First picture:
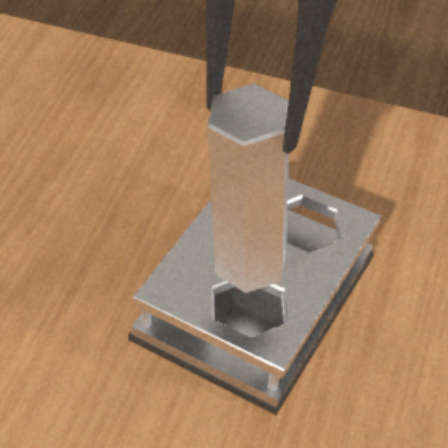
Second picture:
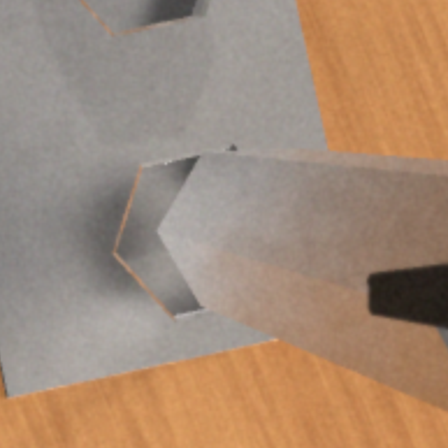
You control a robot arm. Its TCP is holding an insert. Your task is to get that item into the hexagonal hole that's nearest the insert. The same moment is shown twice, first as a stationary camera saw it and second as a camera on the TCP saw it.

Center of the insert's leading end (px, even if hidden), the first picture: (250, 263)
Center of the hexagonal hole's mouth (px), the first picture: (249, 304)
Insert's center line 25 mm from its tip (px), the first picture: (250, 231)
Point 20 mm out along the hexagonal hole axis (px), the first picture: (253, 277)
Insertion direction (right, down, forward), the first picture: [0.03, 0.71, 0.70]
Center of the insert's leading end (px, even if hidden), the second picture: (244, 227)
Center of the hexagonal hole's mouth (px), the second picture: (204, 233)
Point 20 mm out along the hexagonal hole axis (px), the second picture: (242, 230)
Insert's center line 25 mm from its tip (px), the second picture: (299, 240)
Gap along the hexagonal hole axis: 28 mm
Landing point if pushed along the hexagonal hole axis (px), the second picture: (191, 232)
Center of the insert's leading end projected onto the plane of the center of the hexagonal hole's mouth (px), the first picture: (245, 300)

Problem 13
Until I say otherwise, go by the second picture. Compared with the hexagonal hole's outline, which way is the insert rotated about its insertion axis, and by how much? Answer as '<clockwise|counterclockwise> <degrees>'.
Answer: clockwise 10

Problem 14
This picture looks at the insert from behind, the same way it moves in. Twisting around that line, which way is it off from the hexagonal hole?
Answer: Clockwise.

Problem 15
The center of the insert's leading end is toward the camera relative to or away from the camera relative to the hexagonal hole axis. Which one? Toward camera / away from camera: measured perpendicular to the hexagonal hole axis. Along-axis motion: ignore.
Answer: Toward

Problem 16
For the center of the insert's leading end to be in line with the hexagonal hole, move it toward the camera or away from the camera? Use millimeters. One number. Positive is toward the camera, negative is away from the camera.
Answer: -3

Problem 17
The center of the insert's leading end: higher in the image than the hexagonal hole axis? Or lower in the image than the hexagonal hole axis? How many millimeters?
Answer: Higher, 1 mm

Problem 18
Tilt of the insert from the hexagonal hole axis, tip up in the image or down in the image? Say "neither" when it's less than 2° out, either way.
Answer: Up

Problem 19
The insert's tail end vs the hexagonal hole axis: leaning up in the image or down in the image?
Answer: Down

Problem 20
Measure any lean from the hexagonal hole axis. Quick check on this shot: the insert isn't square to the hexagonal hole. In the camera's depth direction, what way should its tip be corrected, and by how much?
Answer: Toward the camera, 2°

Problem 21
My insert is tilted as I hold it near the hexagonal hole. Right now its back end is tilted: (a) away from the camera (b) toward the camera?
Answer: b

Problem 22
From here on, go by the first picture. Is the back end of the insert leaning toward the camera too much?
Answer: Yes

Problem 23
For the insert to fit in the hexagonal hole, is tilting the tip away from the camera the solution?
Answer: No
